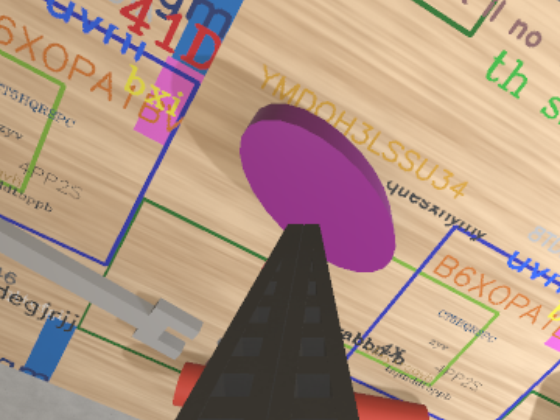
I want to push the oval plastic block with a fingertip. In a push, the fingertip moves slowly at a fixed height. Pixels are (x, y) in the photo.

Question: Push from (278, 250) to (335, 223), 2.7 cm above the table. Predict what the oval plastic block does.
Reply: It slides, and turns counterclockwise by about 25° (seen from above).

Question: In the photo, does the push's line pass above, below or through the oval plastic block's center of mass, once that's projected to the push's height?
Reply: Below it

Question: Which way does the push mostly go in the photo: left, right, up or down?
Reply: right
